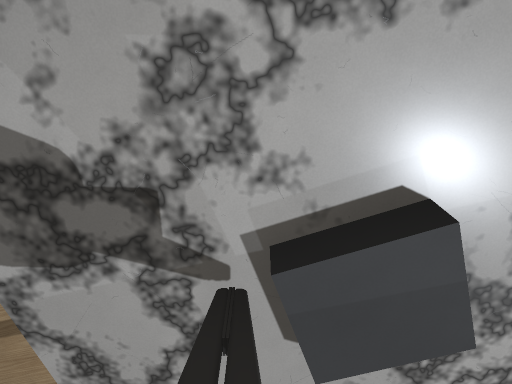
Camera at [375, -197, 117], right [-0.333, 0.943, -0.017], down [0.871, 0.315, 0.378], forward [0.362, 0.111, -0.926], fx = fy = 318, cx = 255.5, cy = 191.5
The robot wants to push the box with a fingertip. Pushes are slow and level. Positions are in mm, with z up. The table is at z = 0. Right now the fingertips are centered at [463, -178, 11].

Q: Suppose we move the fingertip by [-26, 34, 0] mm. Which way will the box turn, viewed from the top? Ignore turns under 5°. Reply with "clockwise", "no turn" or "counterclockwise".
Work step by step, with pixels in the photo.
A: The push goes from [232, 295] to [334, 269].
In the photo, it goes mostly right.
The center of mass is at [370, 295].
The push's line passes above the center of mass.
Pushing right, above the center of mass, turns it clockwise.
Answer: clockwise
